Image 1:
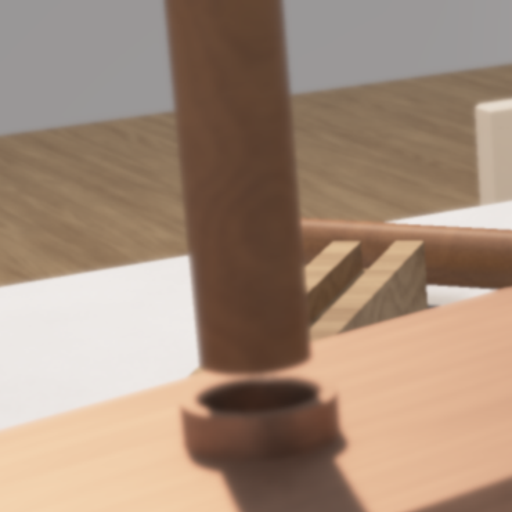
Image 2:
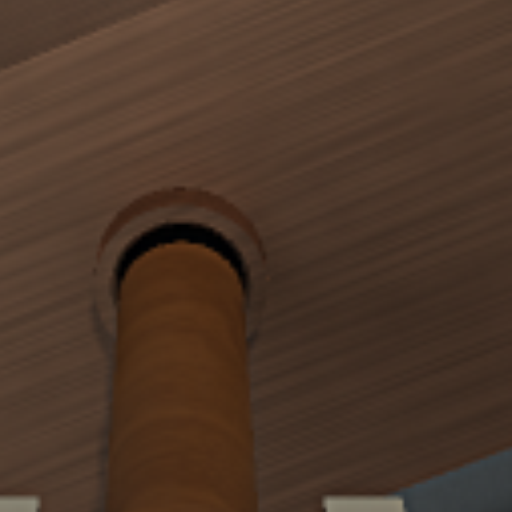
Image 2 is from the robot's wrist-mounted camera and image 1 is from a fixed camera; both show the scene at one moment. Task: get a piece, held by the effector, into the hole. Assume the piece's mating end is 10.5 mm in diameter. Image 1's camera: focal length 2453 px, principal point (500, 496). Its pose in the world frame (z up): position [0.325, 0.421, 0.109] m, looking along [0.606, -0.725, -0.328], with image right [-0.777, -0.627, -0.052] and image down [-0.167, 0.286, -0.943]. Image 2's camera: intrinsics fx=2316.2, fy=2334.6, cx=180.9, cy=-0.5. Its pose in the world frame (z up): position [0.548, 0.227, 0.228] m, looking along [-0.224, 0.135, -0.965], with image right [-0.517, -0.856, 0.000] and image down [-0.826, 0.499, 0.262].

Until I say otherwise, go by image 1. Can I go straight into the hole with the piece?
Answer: Yes. It's lined up and straight, so guide it straight in.
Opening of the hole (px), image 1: (258, 394)
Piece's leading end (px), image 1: (255, 359)
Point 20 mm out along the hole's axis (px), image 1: (239, 183)
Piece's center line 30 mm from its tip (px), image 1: (226, 36)
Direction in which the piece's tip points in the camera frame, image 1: [0.05, 0.94, 0.33]
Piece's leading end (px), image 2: (181, 301)
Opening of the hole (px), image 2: (181, 287)
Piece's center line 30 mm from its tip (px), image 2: (181, 464)
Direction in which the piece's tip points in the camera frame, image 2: [0.00, -0.26, 0.97]
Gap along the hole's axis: 3.3 mm
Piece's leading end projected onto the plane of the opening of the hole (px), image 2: (181, 286)
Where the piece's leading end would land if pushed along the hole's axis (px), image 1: (258, 394)
